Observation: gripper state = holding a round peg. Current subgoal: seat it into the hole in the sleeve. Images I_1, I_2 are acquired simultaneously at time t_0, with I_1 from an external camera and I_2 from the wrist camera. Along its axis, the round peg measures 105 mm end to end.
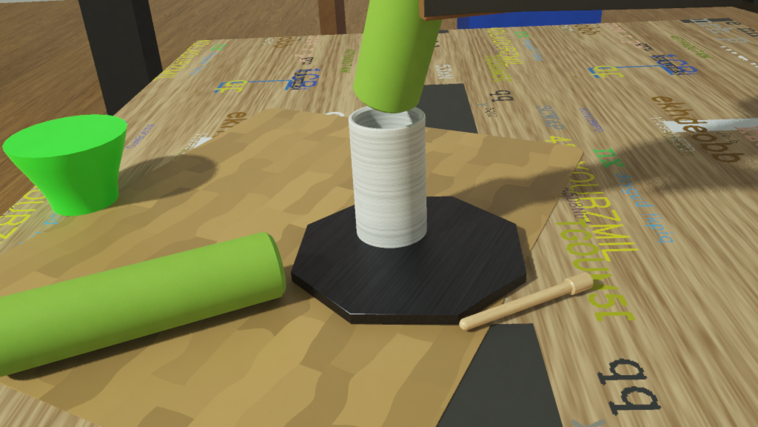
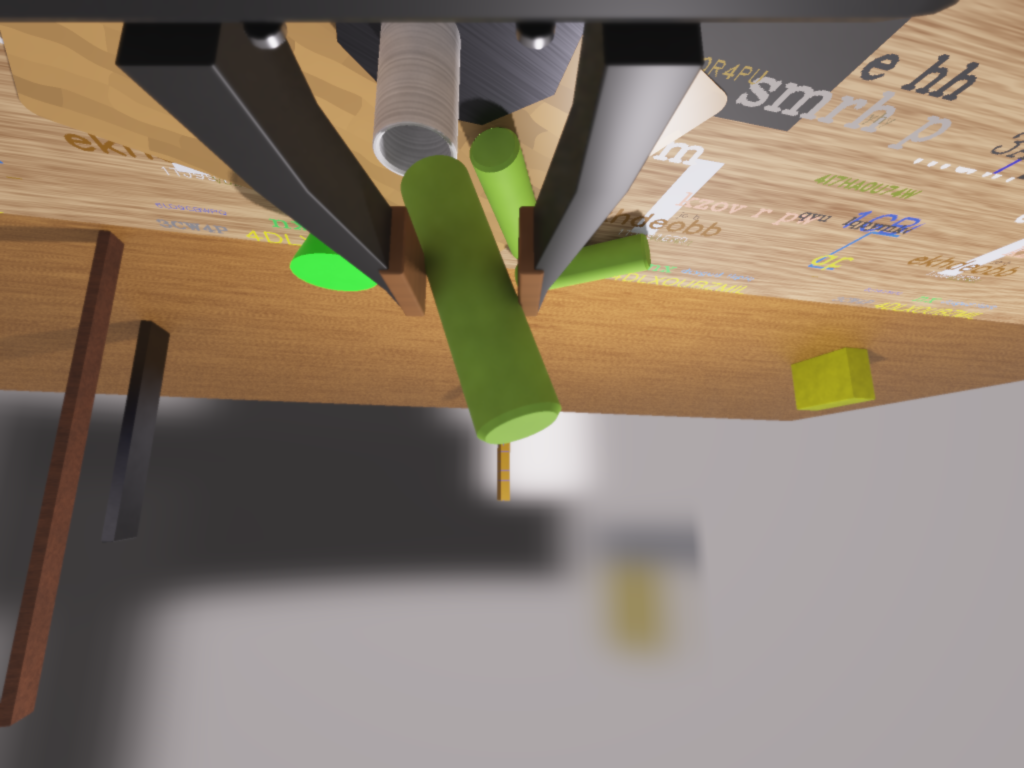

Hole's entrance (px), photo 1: [386, 115]
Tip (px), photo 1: [385, 95]
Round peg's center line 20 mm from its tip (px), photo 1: [396, 52]
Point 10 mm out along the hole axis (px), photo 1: [385, 92]
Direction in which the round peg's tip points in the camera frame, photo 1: [-0.19, 0.70, 0.69]
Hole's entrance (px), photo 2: [415, 153]
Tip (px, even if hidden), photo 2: [434, 181]
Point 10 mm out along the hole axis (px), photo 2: [414, 176]
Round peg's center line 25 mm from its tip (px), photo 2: [451, 230]
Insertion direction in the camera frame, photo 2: [0.00, -0.98, 0.22]
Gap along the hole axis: 11 mm
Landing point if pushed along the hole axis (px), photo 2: [435, 156]
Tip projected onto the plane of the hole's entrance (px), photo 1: [386, 122]

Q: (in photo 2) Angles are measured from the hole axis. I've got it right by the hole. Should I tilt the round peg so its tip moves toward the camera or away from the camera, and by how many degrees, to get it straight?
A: Tip toward the camera, 14°

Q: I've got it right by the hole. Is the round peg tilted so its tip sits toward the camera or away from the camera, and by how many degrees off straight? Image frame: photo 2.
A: Tip away from the camera, 14°

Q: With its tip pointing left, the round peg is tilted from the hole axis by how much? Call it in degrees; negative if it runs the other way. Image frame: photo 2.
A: 16

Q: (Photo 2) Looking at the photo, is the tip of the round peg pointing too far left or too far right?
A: It's pointing too far left.
